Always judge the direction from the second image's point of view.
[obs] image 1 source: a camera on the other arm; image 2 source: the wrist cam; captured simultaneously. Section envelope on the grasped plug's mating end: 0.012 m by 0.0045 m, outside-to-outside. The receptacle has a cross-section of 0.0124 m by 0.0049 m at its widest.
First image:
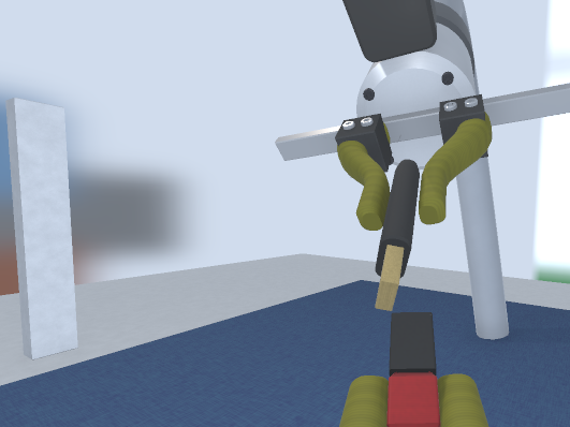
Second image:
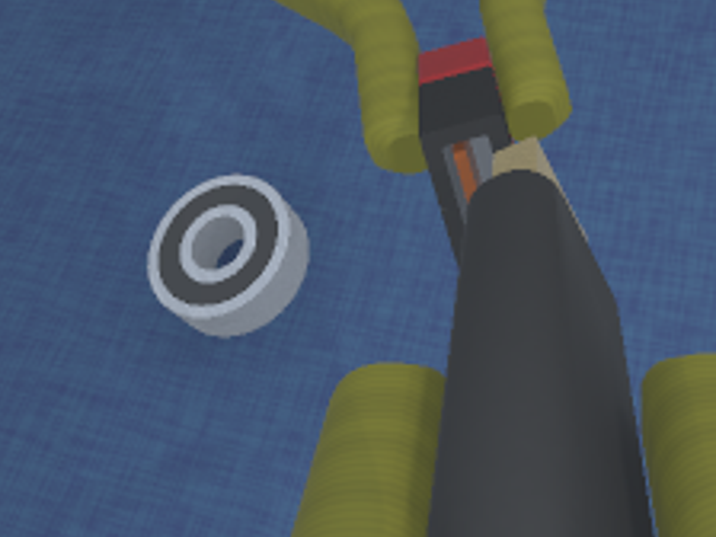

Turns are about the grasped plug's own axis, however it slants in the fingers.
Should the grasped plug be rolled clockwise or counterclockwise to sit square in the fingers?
Clockwise

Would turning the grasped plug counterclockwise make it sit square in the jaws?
No

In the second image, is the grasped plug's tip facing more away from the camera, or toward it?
Away
